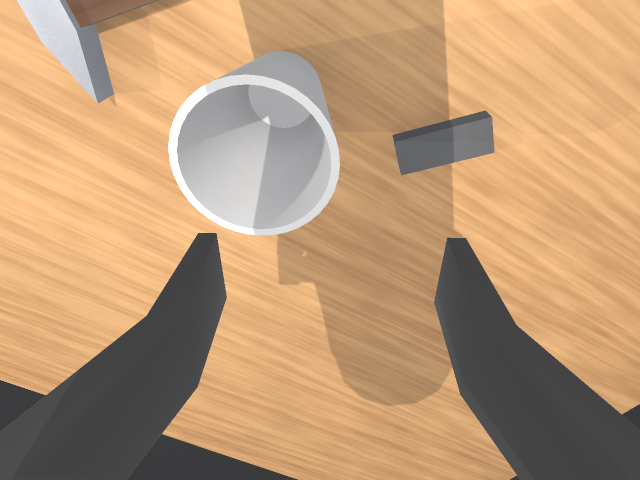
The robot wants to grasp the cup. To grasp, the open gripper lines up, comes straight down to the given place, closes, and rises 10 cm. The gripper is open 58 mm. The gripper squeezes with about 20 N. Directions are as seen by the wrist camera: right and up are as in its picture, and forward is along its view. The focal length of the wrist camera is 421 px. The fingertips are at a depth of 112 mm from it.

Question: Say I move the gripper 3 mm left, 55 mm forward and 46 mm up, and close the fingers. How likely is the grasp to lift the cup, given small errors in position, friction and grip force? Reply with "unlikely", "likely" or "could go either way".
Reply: could go either way

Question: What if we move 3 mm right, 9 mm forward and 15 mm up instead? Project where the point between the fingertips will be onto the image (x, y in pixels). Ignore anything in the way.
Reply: (339, 215)

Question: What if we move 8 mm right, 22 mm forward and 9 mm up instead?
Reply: (354, 235)

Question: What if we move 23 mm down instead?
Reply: (330, 354)

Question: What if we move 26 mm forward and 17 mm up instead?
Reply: (328, 212)

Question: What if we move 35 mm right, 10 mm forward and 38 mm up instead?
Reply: (449, 136)

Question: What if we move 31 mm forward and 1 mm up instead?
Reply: (328, 259)

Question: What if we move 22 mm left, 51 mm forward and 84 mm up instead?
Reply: (269, 43)
